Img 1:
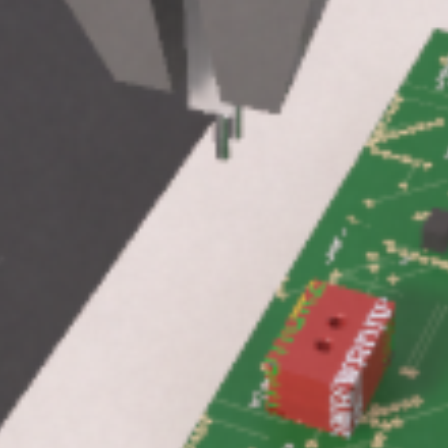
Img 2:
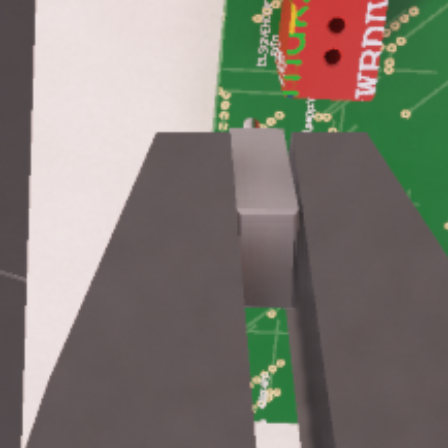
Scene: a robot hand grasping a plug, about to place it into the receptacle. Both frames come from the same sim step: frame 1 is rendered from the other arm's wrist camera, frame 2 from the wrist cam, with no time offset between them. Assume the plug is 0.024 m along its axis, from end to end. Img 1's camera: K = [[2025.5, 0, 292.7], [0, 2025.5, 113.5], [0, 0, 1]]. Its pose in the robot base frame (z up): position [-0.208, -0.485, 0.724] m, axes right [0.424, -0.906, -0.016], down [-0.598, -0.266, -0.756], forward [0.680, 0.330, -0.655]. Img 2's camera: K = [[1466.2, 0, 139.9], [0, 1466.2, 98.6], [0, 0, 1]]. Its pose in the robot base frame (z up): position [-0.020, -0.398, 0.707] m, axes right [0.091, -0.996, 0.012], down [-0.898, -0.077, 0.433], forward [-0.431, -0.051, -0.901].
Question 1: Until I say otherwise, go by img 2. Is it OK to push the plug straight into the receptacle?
No. Tilt the plug's rear end 6.4° away from the camera, pivoting on its tip. Roll it 3.5° clockwise, as seen from its rear end. Move the plug 1.00 cm right and 0.29 cm away from the camera. Then guide it straight in.
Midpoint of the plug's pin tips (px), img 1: (229, 146)
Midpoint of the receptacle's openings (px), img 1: (330, 332)
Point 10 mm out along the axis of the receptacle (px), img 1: (330, 264)
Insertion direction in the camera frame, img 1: [0.02, 0.76, 0.65]
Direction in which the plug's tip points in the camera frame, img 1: [0.01, 0.82, 0.57]
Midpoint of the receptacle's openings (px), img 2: (335, 41)
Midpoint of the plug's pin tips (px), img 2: (251, 143)
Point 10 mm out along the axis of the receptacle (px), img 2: (348, 83)
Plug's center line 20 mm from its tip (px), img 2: (263, 240)
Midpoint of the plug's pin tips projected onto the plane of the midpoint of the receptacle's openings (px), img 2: (233, 41)
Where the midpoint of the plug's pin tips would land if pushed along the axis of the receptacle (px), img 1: (237, 308)
